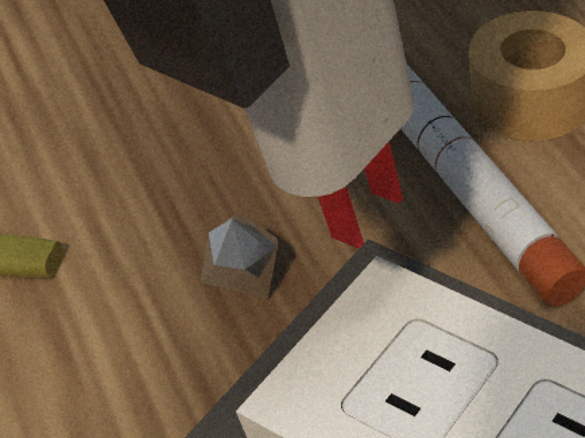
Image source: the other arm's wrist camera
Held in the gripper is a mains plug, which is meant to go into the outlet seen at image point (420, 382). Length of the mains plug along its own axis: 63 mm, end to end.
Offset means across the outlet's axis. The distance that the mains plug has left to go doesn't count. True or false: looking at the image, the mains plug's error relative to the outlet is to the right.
False
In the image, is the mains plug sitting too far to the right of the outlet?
No
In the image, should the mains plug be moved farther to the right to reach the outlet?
Yes
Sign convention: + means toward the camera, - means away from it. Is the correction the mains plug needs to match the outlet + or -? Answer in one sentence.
The correction is +.
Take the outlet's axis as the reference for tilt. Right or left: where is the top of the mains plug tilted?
left
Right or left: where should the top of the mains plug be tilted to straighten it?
right
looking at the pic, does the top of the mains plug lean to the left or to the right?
left
